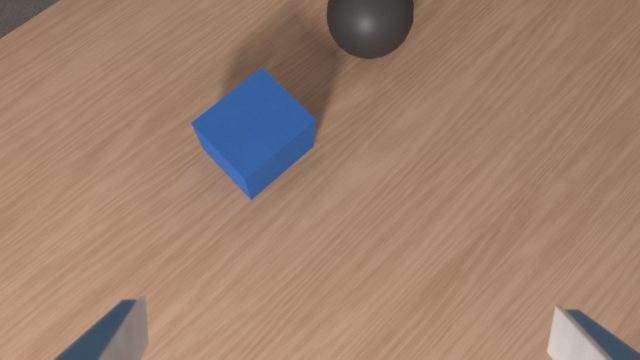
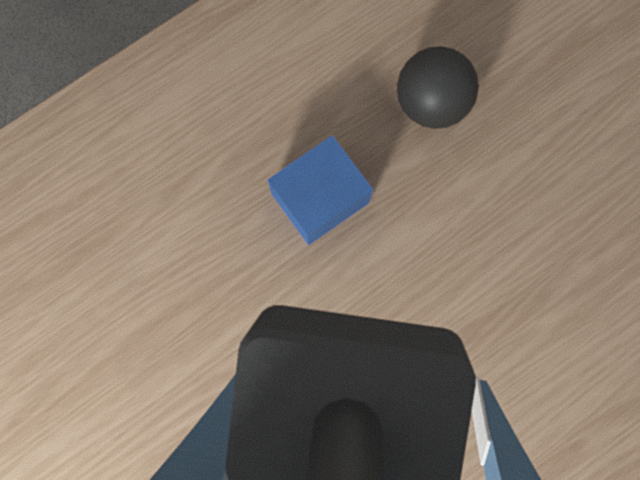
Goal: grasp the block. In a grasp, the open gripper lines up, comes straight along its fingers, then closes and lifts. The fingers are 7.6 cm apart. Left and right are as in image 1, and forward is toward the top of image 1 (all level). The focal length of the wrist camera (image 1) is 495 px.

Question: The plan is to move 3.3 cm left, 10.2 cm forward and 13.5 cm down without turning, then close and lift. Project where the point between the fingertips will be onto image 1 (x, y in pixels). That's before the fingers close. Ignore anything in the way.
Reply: (256, 129)

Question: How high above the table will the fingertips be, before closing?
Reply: 1.7 cm

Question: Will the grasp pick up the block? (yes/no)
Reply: yes

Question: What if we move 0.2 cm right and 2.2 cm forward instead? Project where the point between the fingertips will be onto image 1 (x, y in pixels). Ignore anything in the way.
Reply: (358, 213)

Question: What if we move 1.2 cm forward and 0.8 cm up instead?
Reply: (355, 253)

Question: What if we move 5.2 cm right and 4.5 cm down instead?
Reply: (521, 333)

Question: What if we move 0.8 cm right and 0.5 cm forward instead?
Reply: (393, 294)
